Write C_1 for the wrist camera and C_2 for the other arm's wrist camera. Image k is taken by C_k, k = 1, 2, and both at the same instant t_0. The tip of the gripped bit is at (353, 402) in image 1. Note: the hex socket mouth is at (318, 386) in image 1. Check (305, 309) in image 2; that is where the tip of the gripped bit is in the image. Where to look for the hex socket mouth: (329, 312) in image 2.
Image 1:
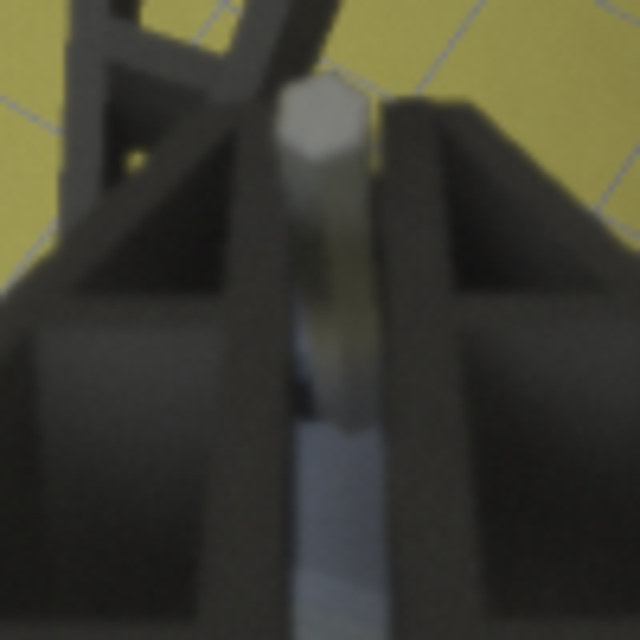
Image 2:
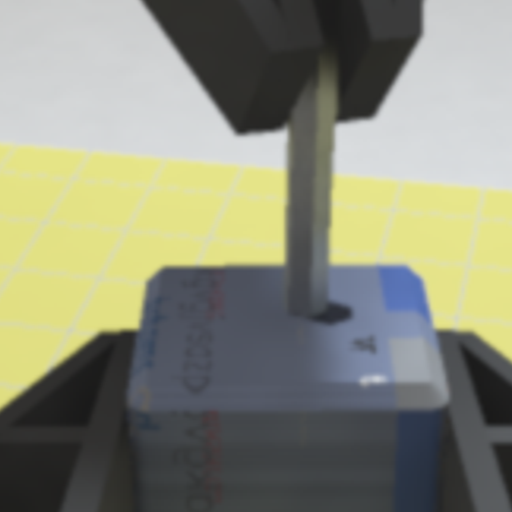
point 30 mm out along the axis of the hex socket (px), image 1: (311, 169)
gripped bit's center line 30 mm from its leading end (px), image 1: (332, 200)
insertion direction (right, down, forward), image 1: [0.01, 0.37, 0.93]
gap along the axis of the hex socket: 0.2 mm
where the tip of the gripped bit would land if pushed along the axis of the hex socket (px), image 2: (305, 311)
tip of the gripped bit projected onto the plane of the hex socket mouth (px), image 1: (353, 403)
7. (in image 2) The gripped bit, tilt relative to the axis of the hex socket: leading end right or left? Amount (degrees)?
left, 1°
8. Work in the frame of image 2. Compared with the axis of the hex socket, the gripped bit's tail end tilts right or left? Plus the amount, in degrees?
right, 1°
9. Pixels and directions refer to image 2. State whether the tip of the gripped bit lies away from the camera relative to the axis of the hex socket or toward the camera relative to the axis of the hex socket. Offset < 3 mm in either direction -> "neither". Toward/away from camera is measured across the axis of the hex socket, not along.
neither
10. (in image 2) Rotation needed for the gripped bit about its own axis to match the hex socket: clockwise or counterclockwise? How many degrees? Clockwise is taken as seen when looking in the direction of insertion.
clockwise, 11°
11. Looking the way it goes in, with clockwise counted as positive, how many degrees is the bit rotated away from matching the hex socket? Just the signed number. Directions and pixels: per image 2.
-11
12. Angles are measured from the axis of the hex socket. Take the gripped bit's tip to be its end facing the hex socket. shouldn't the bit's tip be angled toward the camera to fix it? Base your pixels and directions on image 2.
no
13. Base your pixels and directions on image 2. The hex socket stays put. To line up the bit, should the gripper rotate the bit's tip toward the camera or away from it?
Rotate the tip 2° away from the camera.
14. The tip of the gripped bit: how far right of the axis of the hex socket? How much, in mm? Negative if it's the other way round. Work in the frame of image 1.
1.8
